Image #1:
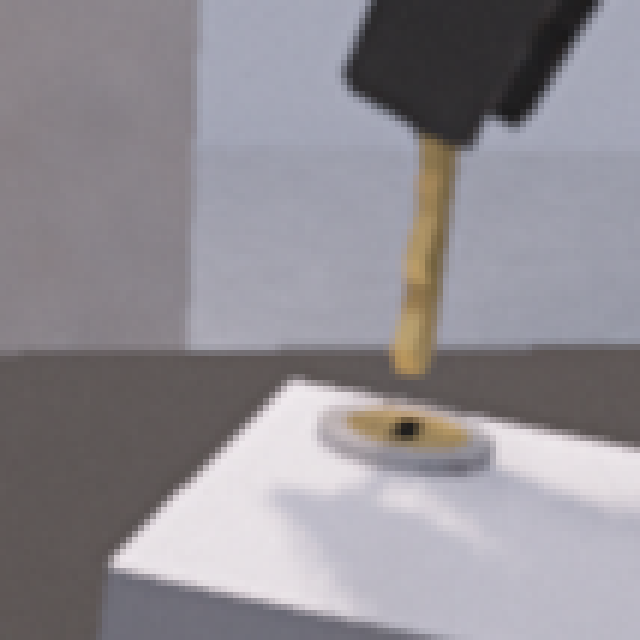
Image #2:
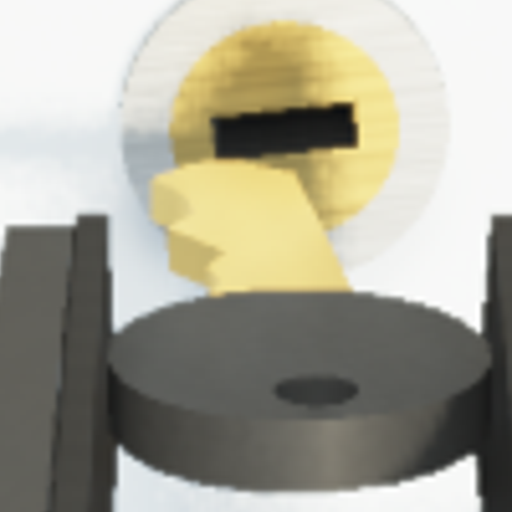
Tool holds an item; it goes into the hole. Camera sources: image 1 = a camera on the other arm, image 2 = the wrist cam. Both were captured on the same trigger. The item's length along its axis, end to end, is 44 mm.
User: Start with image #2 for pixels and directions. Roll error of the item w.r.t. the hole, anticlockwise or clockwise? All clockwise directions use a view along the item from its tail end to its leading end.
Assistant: Clockwise
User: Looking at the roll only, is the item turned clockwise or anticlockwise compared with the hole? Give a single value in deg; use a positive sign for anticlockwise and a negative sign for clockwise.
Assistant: -7
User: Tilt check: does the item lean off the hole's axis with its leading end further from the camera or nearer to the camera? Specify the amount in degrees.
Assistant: Further, 4°
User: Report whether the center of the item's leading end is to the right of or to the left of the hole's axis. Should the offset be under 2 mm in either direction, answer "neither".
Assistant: Left
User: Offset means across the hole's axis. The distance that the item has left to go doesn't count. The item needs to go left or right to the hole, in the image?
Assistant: Right
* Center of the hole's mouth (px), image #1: [407, 428]
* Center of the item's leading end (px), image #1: [410, 372]
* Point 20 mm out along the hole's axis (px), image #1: [432, 261]
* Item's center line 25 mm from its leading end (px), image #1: [437, 152]
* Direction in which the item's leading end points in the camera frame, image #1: [-0.12, 0.99, 0.07]
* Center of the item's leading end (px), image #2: [215, 182]
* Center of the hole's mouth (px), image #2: [284, 131]
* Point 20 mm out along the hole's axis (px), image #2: [288, 246]
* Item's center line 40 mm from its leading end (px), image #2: [313, 421]
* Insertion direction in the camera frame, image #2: [0.00, -0.37, 0.93]
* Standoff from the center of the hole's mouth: 7.9 mm
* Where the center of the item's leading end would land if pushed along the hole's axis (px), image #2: [217, 139]
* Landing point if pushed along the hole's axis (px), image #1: [400, 438]
